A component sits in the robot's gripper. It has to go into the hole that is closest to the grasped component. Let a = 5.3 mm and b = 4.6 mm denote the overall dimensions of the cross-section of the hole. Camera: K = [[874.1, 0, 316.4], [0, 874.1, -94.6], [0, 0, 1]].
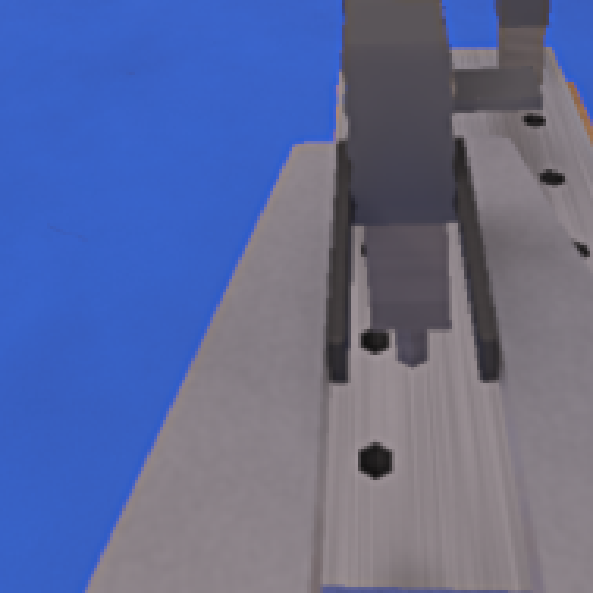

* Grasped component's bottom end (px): [412, 354]
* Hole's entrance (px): [375, 460]
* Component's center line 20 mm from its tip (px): [405, 225]
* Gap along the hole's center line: 21 mm
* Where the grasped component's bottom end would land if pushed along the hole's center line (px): [414, 475]
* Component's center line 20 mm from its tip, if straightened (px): [410, 224]
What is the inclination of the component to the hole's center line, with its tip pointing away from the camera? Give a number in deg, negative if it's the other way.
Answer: 1
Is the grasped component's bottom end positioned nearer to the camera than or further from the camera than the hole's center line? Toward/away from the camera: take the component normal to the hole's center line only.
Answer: Nearer
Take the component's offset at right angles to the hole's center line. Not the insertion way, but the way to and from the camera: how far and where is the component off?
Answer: 2 mm too close to the camera
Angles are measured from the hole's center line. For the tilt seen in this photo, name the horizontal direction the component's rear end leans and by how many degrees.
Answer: Left, 2°
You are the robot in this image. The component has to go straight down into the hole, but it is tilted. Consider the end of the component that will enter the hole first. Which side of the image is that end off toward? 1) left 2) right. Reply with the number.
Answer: 2
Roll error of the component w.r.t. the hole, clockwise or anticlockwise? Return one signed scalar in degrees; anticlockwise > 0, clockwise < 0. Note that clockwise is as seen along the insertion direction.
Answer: 0
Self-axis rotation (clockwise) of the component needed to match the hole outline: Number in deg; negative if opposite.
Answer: 0
